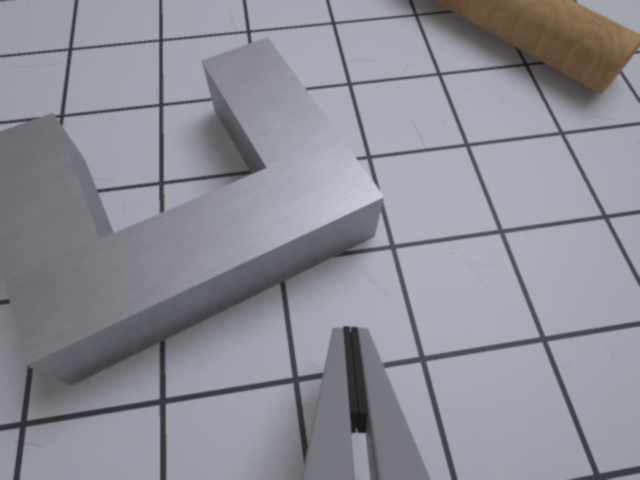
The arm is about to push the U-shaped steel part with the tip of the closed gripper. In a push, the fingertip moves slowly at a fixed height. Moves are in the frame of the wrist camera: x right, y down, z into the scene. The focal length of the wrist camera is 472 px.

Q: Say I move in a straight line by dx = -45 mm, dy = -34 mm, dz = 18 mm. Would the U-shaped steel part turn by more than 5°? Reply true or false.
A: false

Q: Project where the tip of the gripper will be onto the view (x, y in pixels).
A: (214, 226)

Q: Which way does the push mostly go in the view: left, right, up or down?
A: left

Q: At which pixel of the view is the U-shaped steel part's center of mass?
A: (188, 206)

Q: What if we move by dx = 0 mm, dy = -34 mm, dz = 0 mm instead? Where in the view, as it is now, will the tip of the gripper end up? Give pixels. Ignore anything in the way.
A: (349, 223)

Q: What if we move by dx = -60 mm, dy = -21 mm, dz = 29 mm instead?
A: (180, 262)
